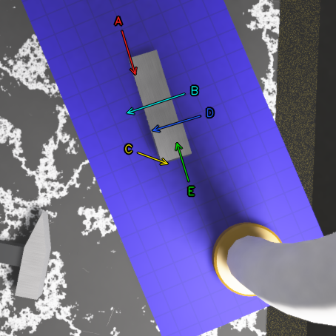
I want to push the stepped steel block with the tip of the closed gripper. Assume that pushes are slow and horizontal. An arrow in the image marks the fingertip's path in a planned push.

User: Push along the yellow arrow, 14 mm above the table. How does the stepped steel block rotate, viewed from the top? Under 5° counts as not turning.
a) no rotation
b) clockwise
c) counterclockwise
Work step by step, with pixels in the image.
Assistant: The push goes from [137, 152] to [167, 163].
In the image, it goes mostly right.
The center of mass is at [164, 123].
The push's line passes below the center of mass.
Pushing right, below the center of mass, turns it counterclockwise.
Answer: c
